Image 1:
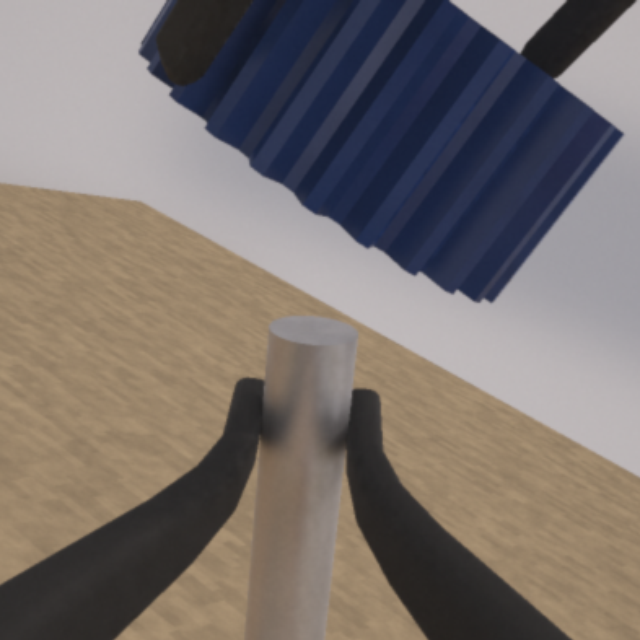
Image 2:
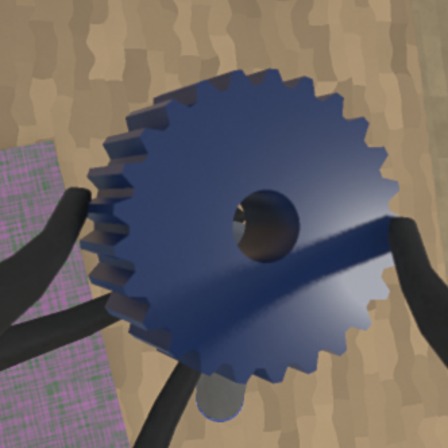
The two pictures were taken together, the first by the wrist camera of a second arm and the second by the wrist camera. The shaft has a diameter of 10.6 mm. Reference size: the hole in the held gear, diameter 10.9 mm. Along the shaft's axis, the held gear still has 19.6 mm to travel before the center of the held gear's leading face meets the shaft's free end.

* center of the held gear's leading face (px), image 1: (324, 170)
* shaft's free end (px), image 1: (313, 330)
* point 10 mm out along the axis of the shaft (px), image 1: (321, 247)
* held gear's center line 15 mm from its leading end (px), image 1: (406, 52)
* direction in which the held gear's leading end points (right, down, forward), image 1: [-0.57, 0.76, 0.31]
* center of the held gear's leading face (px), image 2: (215, 222)
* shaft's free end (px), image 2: (231, 247)
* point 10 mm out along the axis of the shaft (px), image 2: (232, 229)
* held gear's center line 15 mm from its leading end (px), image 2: (250, 225)
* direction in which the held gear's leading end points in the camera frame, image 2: [-0.36, 0.00, 0.93]
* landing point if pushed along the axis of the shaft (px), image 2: (214, 259)
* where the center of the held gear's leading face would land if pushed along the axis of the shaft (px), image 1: (308, 340)
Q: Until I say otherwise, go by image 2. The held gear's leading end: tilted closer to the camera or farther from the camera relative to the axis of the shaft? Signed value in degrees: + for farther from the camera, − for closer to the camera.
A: 20.7
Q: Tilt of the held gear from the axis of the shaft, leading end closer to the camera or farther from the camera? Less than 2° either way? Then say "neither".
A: farther
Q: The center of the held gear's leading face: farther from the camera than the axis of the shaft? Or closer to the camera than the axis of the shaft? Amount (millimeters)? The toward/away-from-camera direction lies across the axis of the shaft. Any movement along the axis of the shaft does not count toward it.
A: 2.6 mm closer
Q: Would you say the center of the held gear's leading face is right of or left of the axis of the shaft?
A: left
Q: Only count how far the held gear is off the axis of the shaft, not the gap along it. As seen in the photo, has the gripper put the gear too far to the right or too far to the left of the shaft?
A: It has put it too far to the left.
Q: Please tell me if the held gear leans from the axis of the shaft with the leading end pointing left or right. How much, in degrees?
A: 21.3° left
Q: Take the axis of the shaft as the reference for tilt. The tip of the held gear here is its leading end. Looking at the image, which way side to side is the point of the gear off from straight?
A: Left
